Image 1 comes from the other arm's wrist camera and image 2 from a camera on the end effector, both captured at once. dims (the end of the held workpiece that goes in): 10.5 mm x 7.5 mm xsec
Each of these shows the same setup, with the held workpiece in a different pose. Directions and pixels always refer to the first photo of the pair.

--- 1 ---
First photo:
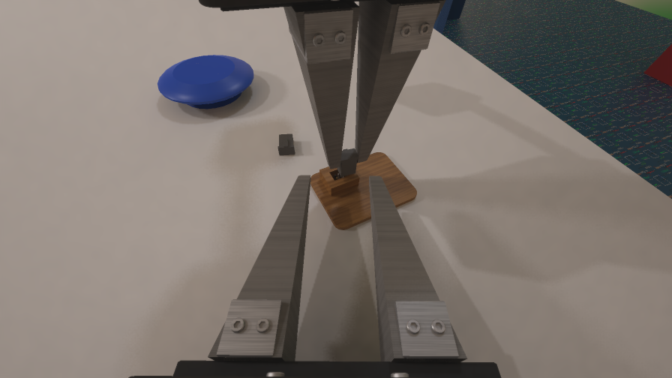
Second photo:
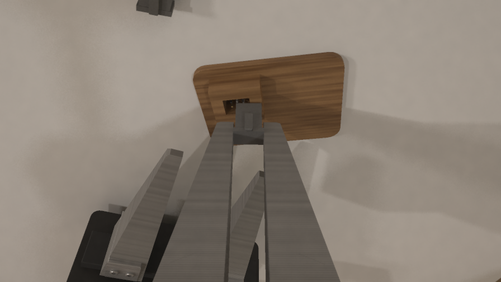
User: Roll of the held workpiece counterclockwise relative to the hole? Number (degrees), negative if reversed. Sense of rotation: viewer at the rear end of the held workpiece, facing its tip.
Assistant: -8
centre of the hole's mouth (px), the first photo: [339, 173]
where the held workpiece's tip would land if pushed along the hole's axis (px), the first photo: [346, 172]
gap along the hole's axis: 1.2 mm

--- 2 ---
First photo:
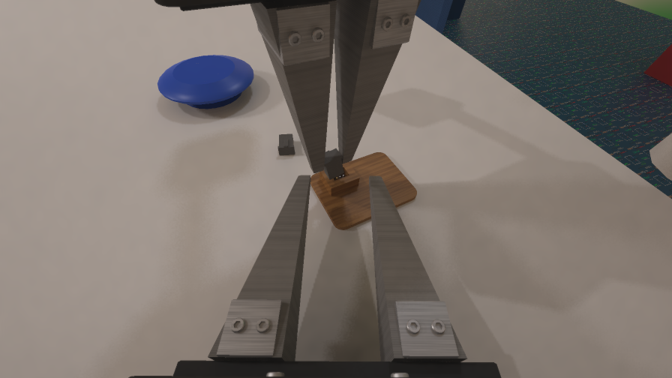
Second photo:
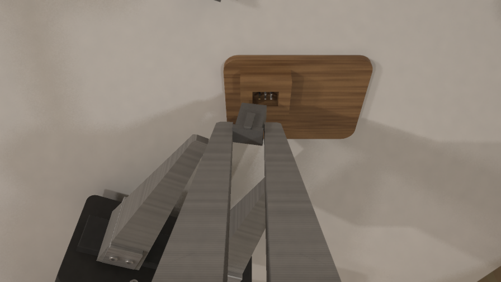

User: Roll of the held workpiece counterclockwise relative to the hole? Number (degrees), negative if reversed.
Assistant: 0
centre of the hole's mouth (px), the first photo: [339, 173]
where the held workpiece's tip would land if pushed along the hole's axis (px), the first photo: [334, 177]
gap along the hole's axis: 4.9 mm

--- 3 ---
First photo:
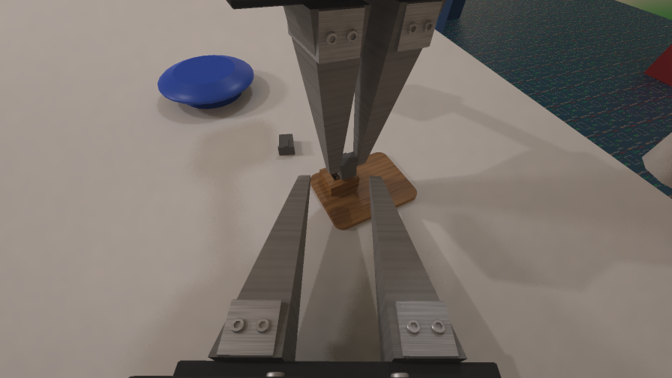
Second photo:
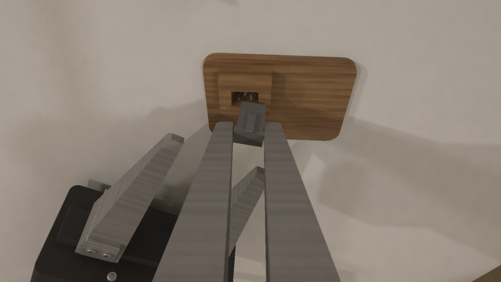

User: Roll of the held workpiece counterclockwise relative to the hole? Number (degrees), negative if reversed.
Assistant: -5
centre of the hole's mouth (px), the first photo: [339, 173]
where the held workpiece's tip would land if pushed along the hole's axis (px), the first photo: [346, 175]
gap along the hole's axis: 1.5 mm

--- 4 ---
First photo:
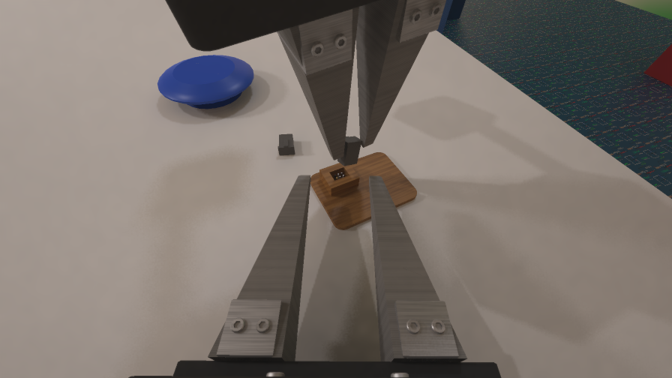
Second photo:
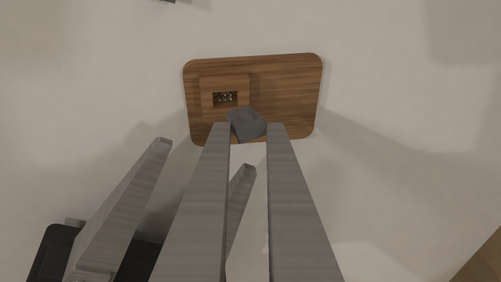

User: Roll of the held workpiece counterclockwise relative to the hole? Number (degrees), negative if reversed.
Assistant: 6
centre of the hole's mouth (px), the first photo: [339, 173]
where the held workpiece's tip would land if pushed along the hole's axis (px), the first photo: [346, 173]
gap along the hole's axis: 10.4 mm

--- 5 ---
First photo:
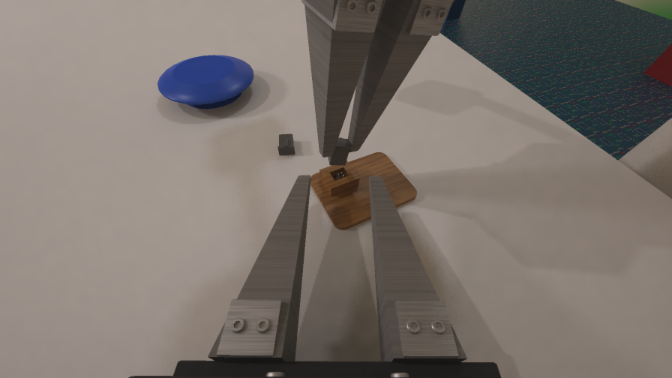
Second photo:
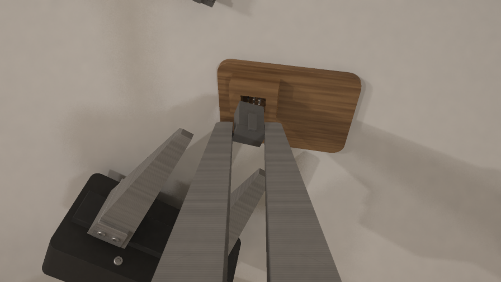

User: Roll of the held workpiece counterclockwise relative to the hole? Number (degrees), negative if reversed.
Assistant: -18
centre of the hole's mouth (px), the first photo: [339, 173]
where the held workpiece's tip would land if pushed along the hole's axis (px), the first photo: [336, 170]
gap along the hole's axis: 8.1 mm

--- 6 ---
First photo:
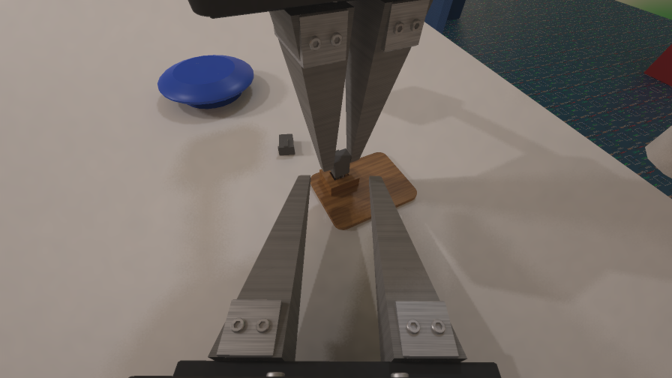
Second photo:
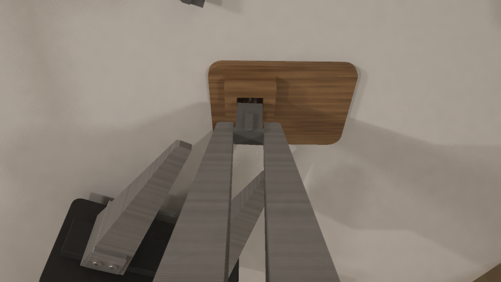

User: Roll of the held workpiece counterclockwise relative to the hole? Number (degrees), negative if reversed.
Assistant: 0
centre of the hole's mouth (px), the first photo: [339, 173]
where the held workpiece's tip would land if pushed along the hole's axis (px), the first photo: [339, 174]
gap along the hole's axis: 2.2 mm
